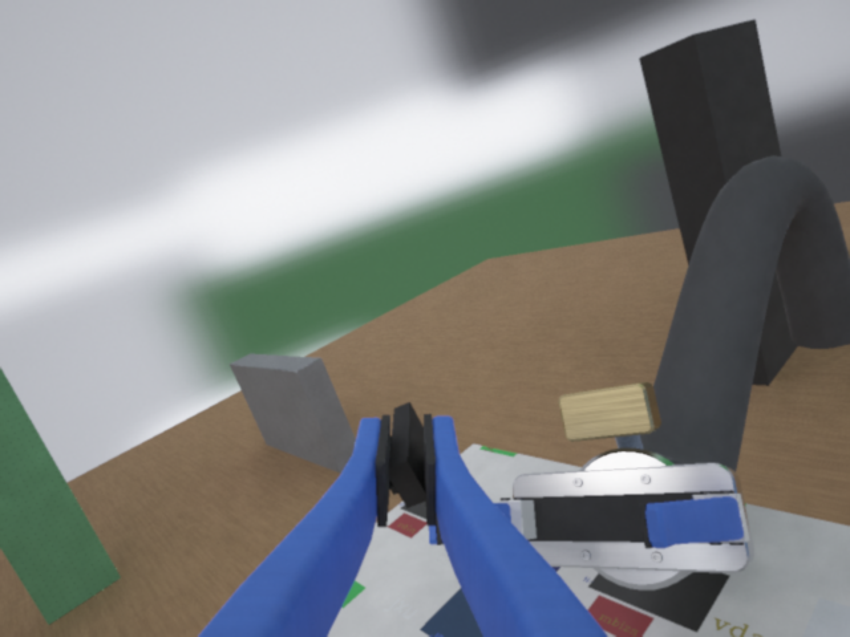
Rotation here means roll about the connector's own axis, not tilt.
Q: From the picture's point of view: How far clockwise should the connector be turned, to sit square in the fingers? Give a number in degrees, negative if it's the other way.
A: 24
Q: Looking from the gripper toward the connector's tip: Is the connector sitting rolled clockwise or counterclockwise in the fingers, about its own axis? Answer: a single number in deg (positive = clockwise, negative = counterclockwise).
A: -24
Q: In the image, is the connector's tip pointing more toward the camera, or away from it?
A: away
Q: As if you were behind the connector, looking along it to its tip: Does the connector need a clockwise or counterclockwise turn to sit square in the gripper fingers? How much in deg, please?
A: clockwise, 24 degrees
